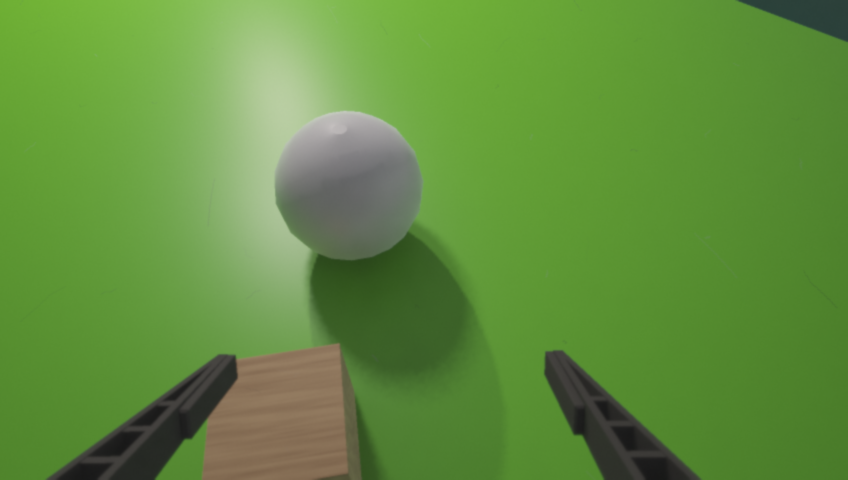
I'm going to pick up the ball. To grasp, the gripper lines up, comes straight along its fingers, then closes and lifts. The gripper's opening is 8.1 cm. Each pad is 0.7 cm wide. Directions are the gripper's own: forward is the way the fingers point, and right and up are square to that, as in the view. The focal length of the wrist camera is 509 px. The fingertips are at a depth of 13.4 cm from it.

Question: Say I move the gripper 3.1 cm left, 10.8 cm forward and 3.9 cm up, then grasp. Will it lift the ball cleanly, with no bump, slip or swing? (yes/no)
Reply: yes
